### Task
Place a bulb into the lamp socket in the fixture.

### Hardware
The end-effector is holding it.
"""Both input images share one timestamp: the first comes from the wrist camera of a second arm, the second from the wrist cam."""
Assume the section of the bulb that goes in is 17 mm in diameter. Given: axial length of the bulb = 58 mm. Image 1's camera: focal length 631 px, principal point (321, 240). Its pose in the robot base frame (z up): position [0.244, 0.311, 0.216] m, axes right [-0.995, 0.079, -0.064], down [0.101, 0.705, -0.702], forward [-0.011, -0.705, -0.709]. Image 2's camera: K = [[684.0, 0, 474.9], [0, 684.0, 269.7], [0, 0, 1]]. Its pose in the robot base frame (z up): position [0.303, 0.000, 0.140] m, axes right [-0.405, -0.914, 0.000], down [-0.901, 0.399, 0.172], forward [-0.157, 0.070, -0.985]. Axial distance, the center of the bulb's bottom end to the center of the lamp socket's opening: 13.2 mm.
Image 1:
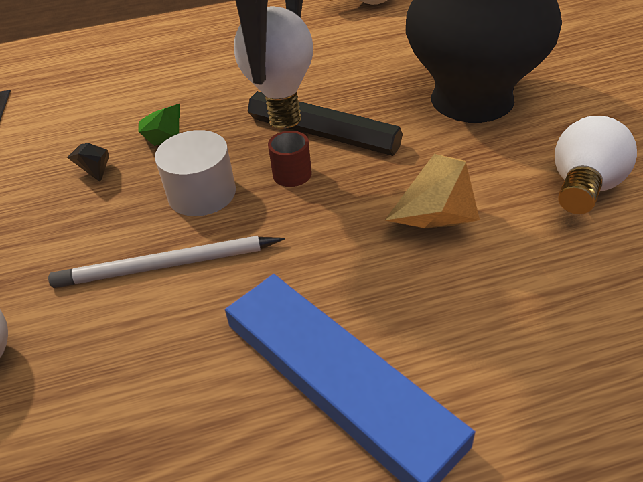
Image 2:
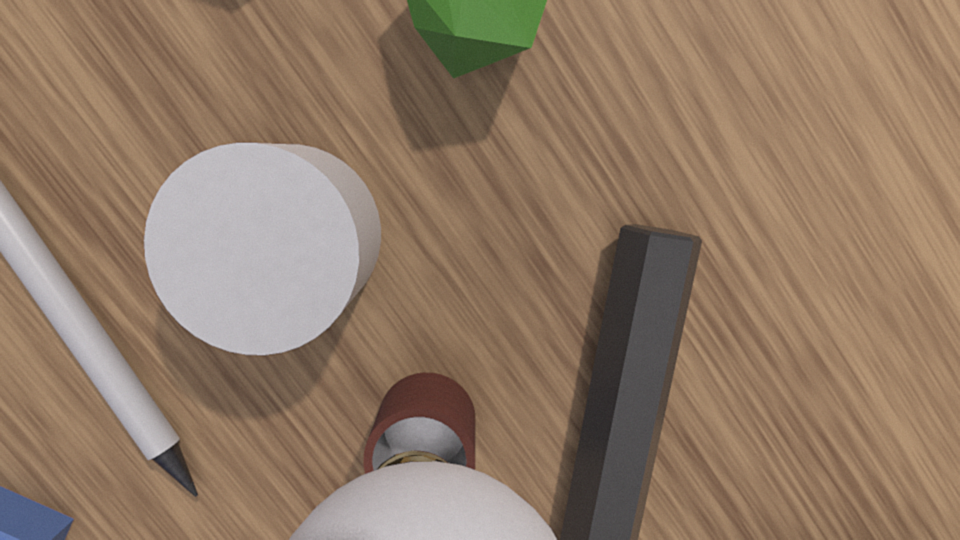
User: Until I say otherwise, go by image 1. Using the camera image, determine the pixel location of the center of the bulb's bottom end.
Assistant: (285, 121)

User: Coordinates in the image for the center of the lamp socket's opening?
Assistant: (288, 142)

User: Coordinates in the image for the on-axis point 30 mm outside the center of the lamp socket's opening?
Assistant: (282, 94)

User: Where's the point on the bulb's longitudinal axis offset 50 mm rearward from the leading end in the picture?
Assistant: (270, 26)

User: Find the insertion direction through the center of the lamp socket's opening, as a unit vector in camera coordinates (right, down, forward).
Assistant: [0.06, 0.70, 0.71]

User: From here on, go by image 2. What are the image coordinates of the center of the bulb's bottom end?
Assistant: (414, 494)

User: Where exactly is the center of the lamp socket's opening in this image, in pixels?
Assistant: (419, 461)

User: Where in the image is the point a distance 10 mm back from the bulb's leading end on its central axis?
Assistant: (416, 519)

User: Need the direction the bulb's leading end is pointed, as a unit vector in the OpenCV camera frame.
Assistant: [-0.11, -0.08, 0.99]

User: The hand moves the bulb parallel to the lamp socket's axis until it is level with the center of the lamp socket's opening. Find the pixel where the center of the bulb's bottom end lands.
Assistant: (420, 461)

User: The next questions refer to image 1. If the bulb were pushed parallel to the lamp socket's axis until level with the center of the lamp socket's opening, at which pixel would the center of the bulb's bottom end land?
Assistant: (288, 142)

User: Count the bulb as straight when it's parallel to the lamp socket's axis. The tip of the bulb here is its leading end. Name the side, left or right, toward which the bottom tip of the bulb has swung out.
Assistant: right

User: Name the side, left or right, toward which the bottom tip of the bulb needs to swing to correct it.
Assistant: left

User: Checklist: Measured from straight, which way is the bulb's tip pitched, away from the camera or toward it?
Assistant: The tip is pitched 8° toward the camera.

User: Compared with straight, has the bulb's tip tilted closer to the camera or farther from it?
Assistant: Closer to the camera.

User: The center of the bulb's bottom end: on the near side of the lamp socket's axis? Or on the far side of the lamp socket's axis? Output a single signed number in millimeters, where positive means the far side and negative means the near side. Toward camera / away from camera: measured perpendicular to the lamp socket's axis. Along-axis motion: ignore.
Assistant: 0

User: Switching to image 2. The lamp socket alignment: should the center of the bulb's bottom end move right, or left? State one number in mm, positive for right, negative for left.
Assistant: 0

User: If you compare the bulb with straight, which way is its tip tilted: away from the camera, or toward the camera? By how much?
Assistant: Away from the camera, 6 degrees

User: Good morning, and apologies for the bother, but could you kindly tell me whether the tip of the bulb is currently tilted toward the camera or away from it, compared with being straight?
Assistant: Away
